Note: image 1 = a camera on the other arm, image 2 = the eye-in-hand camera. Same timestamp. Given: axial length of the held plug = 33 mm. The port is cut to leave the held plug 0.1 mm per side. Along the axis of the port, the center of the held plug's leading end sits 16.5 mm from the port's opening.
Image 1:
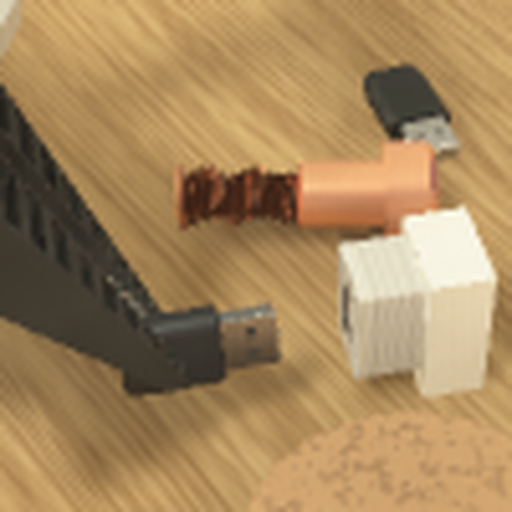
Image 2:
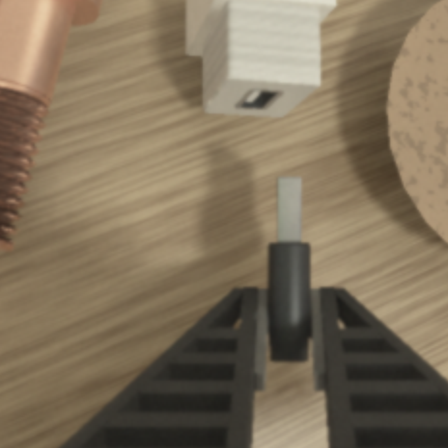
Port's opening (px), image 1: [347, 312]
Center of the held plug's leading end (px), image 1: [276, 332]
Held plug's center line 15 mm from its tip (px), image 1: [206, 345]
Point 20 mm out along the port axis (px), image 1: [256, 327]
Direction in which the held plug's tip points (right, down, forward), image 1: [0.97, -0.18, 0.15]
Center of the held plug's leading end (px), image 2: [289, 181]
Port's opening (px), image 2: [258, 99]
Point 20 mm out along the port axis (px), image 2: [259, 200]
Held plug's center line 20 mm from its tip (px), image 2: [289, 286]
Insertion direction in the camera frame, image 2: [-0.01, -0.99, 0.15]
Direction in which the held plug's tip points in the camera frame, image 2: [0.00, -0.99, 0.11]
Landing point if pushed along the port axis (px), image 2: [287, 97]
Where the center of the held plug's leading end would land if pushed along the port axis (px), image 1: [353, 319]

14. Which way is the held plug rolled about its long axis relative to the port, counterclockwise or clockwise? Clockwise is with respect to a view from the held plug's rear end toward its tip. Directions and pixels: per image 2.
Counterclockwise

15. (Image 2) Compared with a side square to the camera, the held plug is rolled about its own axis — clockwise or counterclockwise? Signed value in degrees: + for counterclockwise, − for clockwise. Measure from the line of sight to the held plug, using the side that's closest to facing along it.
0

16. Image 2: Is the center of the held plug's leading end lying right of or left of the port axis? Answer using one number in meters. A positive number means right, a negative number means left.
0.0058

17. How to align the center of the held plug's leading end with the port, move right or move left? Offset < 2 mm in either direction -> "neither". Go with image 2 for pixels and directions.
Left

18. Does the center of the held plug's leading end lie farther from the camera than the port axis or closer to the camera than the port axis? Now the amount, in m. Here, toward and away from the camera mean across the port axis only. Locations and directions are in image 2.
0.0016 m closer

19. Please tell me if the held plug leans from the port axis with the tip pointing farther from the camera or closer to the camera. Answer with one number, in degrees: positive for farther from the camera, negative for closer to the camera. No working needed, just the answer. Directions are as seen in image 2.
-2
